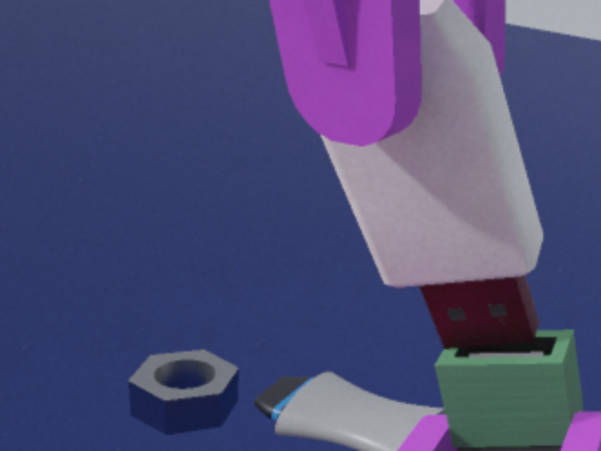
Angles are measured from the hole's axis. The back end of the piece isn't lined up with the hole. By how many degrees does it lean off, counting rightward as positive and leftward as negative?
-7°
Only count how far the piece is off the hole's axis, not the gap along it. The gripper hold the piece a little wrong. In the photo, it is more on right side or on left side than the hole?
Left side
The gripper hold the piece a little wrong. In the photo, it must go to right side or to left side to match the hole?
Right side
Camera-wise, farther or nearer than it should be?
Farther
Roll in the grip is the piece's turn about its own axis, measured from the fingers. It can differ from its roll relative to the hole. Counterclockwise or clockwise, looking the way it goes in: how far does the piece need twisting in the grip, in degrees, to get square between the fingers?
clockwise, 16 degrees
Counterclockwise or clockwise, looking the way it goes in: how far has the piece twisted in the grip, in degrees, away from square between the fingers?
counterclockwise, 16 degrees
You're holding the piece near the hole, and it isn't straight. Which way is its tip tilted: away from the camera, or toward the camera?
away
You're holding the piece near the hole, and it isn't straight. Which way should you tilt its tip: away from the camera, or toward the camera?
toward
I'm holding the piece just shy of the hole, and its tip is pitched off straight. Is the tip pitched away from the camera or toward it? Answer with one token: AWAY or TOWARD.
AWAY
